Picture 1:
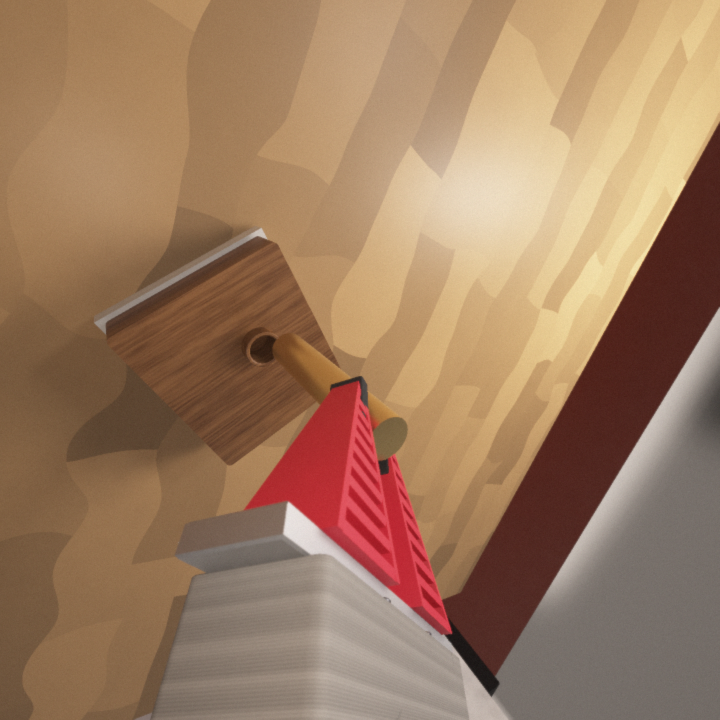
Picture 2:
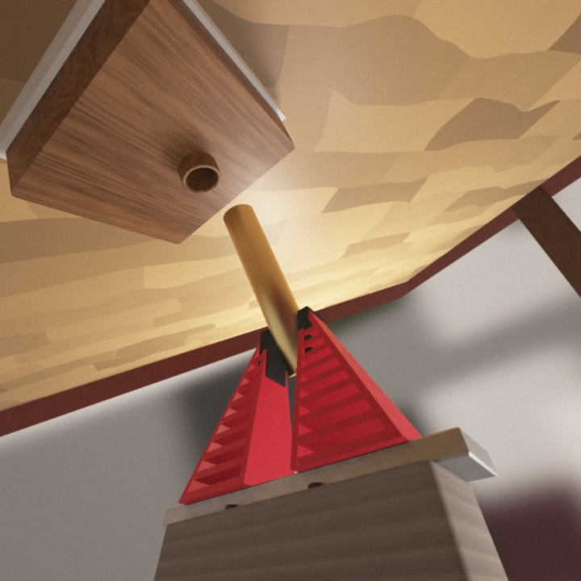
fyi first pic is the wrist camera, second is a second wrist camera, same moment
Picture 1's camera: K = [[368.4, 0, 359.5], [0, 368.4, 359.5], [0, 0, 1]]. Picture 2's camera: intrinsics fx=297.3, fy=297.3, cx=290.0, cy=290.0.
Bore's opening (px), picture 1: [265, 350]
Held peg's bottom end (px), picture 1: [288, 348]
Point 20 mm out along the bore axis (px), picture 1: [277, 363]
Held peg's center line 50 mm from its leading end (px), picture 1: [331, 388]
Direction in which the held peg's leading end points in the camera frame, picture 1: [-0.53, -0.37, 0.76]
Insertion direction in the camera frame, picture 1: [-0.54, -0.39, 0.75]
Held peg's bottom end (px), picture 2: [238, 215]
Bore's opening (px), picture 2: [202, 180]
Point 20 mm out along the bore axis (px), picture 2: [213, 207]
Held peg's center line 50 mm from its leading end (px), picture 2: [272, 291]
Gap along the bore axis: 28.0 mm
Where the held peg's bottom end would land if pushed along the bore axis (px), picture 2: [222, 177]
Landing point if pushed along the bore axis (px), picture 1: [269, 331]

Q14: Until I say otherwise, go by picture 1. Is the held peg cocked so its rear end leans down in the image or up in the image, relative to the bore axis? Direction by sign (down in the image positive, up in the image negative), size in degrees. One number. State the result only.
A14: -1

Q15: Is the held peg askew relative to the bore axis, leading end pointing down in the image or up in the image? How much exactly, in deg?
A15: Down, 1 deg

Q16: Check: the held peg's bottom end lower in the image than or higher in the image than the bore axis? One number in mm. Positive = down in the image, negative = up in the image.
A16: -11.2

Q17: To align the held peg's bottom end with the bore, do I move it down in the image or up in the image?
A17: Down
